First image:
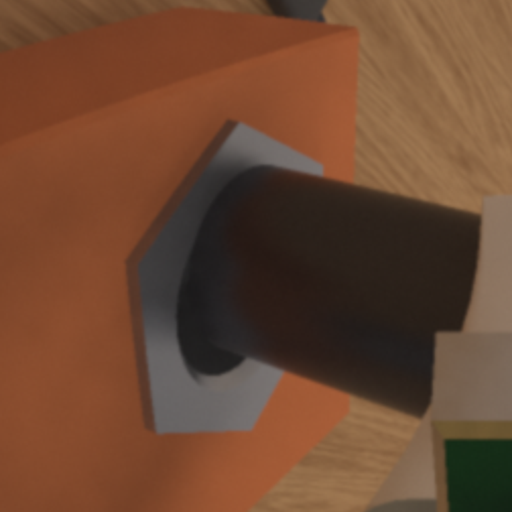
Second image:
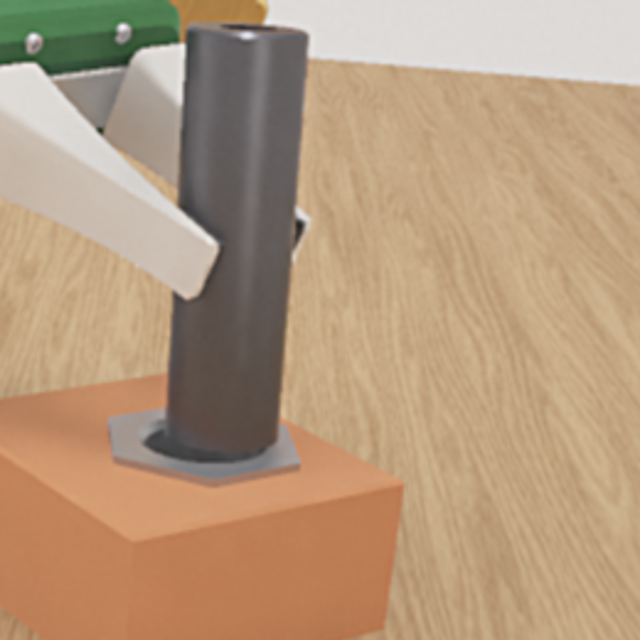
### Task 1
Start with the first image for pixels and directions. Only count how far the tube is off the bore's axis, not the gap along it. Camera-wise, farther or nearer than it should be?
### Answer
Nearer
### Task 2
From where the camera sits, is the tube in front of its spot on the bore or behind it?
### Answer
in front
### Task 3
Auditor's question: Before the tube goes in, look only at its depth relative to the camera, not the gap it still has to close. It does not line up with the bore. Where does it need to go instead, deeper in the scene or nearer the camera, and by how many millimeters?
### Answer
Deeper in the scene, 1.7 mm
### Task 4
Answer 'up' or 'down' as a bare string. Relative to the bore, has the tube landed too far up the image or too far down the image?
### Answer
up
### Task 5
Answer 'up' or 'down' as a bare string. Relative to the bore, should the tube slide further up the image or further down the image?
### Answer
down
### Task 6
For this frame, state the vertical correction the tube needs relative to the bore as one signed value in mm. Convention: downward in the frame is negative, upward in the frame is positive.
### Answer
-5.1 mm
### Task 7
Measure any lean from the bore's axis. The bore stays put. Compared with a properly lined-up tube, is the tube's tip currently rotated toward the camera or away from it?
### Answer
The tip is rotated 3° away from the camera.
